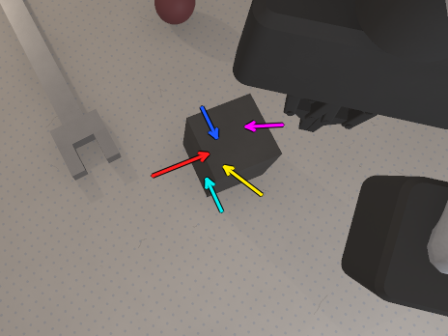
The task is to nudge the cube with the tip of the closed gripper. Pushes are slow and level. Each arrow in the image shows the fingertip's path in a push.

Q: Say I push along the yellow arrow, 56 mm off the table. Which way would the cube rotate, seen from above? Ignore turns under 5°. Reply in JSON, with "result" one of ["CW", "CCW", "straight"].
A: {"result": "CW"}

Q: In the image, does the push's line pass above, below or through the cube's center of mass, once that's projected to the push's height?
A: Below it

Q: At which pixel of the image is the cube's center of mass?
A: (227, 148)

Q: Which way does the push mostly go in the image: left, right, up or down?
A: left

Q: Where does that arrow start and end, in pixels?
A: From (261, 194) to (224, 166)
